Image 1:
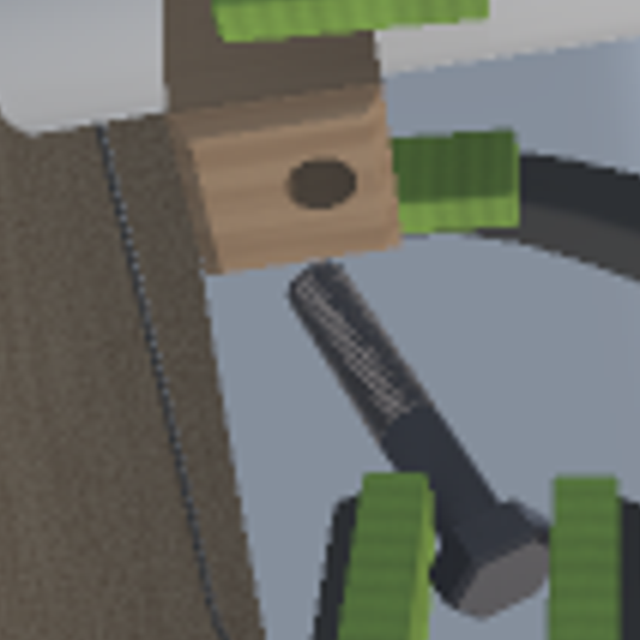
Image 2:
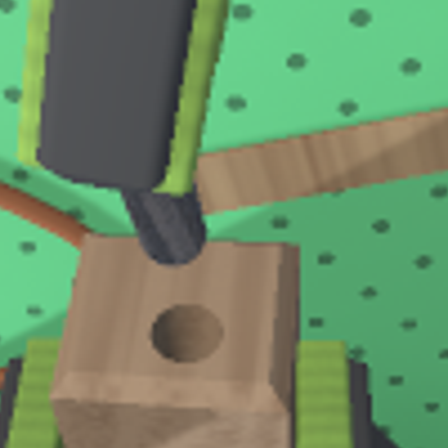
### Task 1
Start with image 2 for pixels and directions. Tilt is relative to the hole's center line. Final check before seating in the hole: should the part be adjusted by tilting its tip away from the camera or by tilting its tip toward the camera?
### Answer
It should be adjusted by tilting its tip 19° toward the camera.
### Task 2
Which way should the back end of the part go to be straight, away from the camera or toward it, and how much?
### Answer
Away from the camera, 19 degrees.
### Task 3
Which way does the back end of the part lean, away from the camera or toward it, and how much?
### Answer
Toward the camera, 19 degrees.
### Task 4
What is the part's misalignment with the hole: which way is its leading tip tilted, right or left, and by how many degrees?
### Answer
Right, 4 degrees
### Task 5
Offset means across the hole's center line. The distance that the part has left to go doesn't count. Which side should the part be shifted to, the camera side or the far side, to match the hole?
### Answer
The camera side, 1.7 mm.
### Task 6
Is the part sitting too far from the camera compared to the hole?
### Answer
Yes
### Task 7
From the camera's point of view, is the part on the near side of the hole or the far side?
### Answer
The far side.
